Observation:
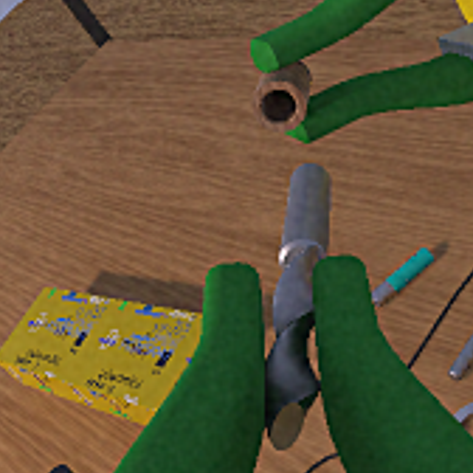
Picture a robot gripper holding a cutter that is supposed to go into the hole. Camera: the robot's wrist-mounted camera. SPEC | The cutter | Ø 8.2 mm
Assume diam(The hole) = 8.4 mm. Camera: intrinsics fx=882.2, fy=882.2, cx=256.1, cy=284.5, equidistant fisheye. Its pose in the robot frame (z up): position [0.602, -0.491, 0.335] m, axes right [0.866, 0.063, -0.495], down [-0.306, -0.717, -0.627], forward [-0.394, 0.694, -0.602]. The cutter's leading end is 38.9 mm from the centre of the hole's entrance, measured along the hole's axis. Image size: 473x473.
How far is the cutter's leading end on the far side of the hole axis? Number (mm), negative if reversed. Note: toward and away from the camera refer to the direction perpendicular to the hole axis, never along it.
0.8
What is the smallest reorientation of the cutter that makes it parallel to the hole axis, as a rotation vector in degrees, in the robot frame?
[0, 0, -1]
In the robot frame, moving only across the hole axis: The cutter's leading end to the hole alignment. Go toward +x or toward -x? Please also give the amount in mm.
-x, 7.4 mm
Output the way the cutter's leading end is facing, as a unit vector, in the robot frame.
[-0.11, 0.96, -0.25]
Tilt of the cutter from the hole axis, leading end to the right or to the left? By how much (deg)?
left, 1°
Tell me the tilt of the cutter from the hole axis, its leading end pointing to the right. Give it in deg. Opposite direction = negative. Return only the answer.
-1
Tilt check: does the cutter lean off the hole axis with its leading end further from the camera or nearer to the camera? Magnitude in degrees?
0°
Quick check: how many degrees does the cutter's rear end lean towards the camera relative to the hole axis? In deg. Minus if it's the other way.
0
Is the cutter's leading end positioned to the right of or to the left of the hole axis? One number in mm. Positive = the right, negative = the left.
9.9
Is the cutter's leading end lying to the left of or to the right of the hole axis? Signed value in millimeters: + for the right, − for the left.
9.9
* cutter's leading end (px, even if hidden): [310, 180]
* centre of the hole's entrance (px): [279, 106]
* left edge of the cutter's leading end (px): [294, 177]
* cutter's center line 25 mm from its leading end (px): [305, 236]
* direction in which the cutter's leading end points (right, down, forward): [0.09, -0.50, 0.86]
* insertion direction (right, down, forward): [0.10, -0.50, 0.86]
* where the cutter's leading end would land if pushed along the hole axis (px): [318, 117]
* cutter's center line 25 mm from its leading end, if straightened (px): [303, 236]
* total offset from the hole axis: 9.9 mm
